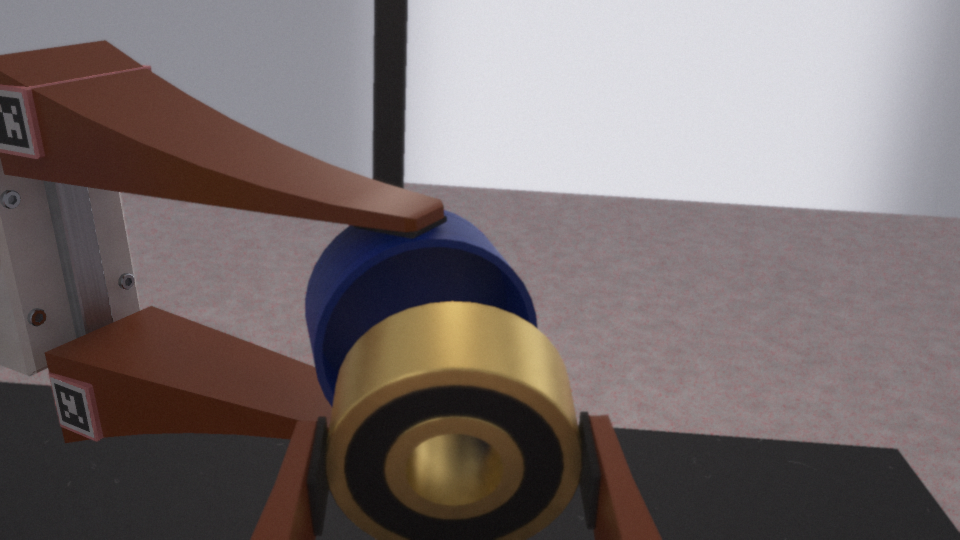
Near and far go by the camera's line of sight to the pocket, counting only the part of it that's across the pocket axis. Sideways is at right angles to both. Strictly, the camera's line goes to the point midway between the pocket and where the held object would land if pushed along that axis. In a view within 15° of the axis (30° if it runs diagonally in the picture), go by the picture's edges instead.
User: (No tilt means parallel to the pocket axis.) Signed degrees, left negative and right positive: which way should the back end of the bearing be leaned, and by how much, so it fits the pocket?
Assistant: +16°

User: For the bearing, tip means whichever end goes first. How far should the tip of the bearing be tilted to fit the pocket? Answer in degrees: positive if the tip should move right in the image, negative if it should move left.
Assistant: -16°

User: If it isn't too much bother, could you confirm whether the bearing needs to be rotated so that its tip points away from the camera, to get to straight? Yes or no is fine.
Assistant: Yes

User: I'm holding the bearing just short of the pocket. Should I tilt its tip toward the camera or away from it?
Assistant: Away from the camera.

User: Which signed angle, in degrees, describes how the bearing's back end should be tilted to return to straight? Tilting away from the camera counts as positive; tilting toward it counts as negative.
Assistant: -5°
